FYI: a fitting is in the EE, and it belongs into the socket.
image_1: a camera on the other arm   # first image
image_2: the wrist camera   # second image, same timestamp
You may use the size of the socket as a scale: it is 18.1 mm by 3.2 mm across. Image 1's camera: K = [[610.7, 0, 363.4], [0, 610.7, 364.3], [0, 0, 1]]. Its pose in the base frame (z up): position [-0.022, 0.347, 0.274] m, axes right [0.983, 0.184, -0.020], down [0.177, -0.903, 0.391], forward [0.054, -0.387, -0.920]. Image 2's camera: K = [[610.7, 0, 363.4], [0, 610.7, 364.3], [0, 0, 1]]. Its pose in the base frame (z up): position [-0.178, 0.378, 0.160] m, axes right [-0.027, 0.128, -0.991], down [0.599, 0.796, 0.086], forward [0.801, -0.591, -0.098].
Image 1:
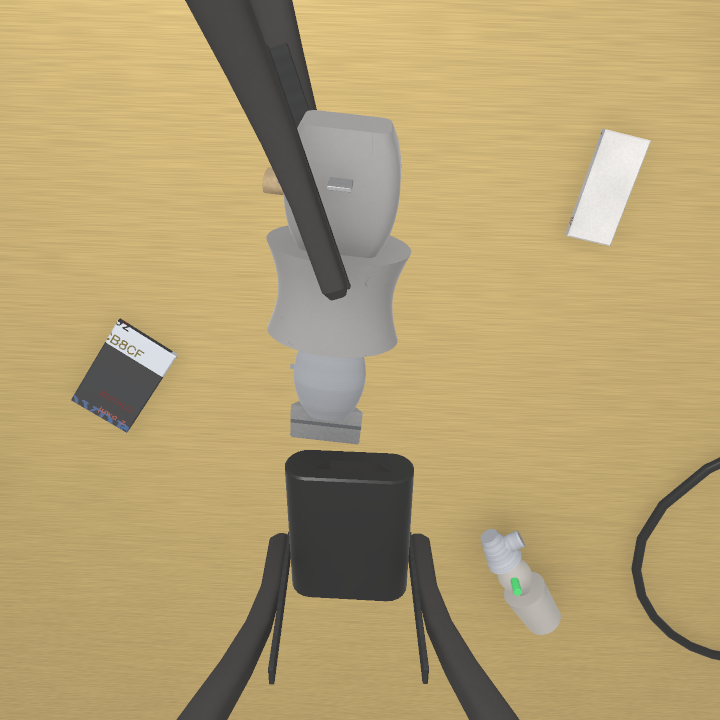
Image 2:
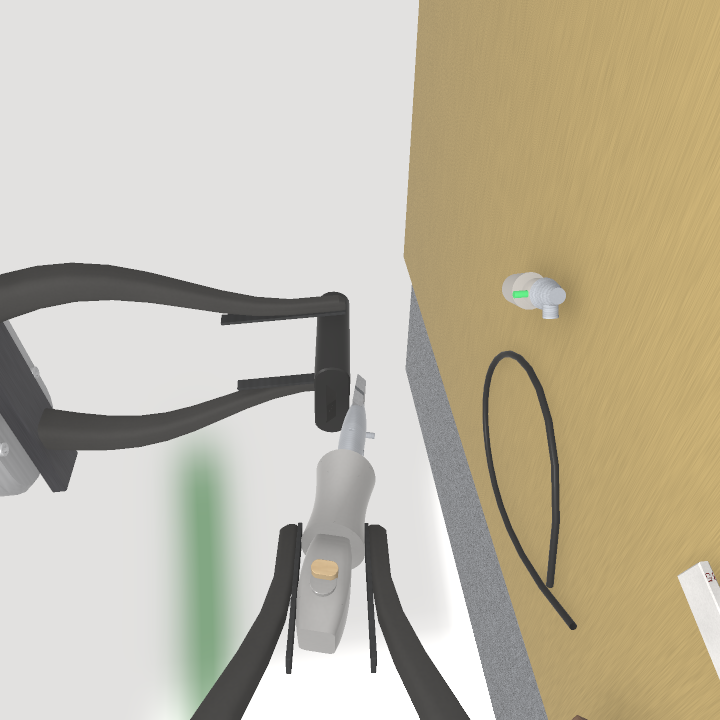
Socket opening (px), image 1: [353, 465]
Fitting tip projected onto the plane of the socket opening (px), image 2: [361, 388]
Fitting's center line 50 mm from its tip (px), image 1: [338, 256]
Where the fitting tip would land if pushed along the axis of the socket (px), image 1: [325, 440]
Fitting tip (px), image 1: [325, 437]
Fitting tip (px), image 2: [361, 390]
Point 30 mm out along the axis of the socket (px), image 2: [329, 481]

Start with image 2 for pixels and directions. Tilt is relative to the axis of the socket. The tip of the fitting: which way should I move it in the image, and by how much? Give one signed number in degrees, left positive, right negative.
9°

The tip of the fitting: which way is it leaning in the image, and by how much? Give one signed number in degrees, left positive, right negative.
-9°
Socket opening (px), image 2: [331, 404]
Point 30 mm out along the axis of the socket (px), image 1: [353, 352]
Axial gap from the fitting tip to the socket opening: 1 mm
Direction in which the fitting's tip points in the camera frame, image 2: [0.13, -0.74, 0.66]

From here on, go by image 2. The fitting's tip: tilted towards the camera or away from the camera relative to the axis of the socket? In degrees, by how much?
Towards, 5 deg

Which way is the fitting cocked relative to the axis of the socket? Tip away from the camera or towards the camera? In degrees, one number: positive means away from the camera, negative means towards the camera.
-5

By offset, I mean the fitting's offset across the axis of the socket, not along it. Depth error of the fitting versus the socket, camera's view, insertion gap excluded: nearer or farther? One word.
nearer
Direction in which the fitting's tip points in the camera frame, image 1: [-0.09, 0.78, 0.62]
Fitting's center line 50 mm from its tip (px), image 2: [334, 538]
